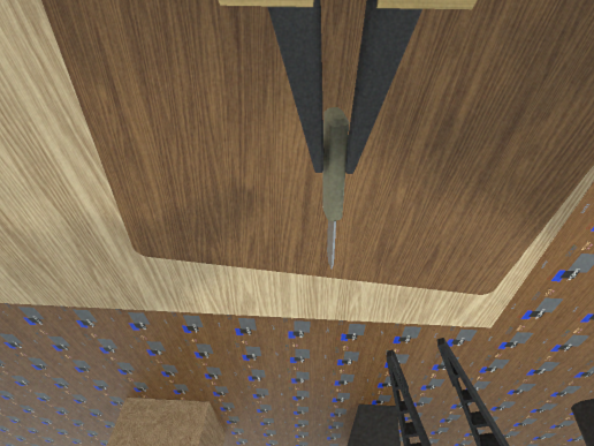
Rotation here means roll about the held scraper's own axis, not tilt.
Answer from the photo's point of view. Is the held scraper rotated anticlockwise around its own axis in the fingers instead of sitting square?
Yes

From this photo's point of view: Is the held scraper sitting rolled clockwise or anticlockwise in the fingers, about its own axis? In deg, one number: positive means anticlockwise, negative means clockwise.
17
